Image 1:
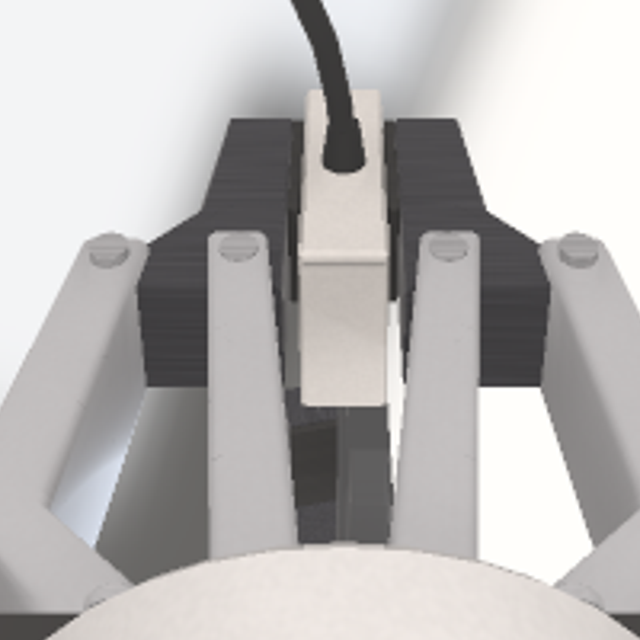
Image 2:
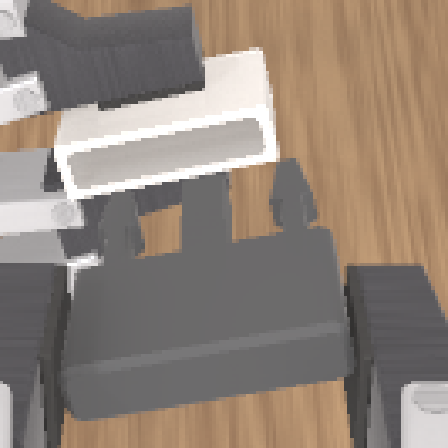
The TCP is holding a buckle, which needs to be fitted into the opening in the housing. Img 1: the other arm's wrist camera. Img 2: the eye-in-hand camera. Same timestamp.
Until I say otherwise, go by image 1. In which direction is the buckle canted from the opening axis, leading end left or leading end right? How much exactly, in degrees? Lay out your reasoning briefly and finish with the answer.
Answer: Leading end at (366, 374)
30 mm back along its center line: (365, 508)
If it were straight, that would be at (365, 508)
The difference has a component of 0.0 px right
At about 5.92 px/mm, that's 0.0 / 5.92 = 0.0 mm
Its back end leans asin(0.0 / 30) = 0° that way
Answer: 0°
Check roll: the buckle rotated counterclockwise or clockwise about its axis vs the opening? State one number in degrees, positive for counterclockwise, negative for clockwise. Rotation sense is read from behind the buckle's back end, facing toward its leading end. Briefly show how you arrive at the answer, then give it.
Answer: Across its leading end, its midline runs from (347, 375) to (385, 374)
Matched to the opening, that would run from (347, 374) to (385, 374)
So it's rolled about 1° clockwise
Answer: -1
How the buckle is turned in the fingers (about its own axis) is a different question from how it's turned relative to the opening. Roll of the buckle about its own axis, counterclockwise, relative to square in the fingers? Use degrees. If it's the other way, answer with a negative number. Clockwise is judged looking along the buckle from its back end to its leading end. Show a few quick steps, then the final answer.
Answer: Across its leading end, its midline runs from (347, 375) to (385, 374)
Square in the fingers, that would run from (348, 378) to (384, 371)
So it's rolled about 12° counterclockwise
Answer: +12
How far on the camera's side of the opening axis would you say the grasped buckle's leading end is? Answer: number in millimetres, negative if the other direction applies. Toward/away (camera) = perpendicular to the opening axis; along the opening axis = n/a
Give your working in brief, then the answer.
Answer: Image 1: leading end at (366, 374), opening at (343, 304)
Image 2: leading end at (207, 191), opening at (166, 153)
Let g be the gap along the axis, d the offset away from image 1's camera, and s the offset to the right in image 1
s ≈ 3.5 mm
In image 1 it looks 10.8 mm out along the axis: 0.75 g - 0.66 d + 0.01 s = 10.8
In image 2 it looks 6.8 mm across the axis (right is positive): 0.95 d - 0.3 s = 6.8
Solving: g = 21.6 mm, d = 8.3 mm
Answer: -8.3
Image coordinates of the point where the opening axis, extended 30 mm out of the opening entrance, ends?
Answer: (343, 454)
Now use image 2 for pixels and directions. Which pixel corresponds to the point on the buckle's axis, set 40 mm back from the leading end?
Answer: (206, 350)
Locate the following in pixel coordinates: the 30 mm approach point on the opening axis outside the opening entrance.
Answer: (159, 248)
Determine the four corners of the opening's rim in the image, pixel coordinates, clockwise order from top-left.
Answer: (64, 154), (258, 115), (267, 153), (76, 190)
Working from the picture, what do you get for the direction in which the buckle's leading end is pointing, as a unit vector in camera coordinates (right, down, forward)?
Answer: [-0.01, -0.46, 0.89]
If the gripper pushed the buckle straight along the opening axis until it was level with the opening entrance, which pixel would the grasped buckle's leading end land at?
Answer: (207, 126)
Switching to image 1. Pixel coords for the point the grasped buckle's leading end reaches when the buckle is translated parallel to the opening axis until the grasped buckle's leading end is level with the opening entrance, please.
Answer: (367, 266)
